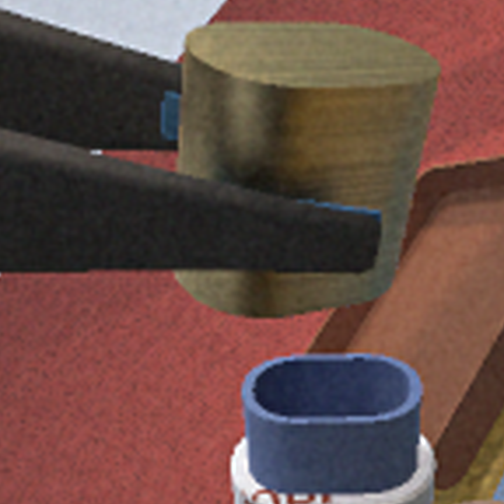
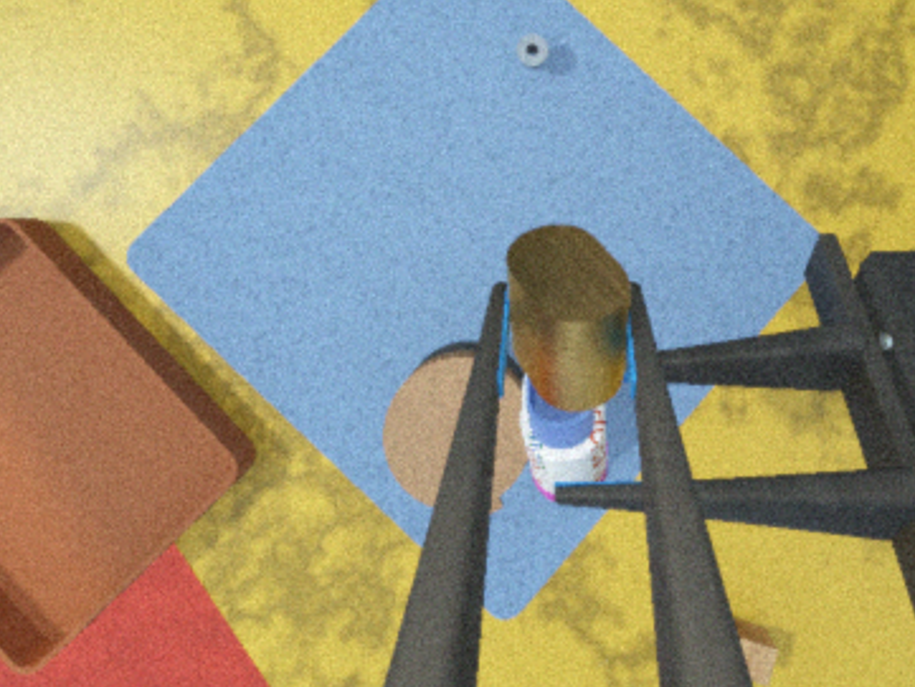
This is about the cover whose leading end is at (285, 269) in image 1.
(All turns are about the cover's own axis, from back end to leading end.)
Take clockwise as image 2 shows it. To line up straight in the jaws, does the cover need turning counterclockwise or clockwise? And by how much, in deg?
30° clockwise
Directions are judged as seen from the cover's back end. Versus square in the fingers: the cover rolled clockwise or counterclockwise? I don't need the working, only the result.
Counterclockwise
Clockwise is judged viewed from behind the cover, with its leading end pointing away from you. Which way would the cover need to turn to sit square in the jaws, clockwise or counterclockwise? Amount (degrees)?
30° clockwise
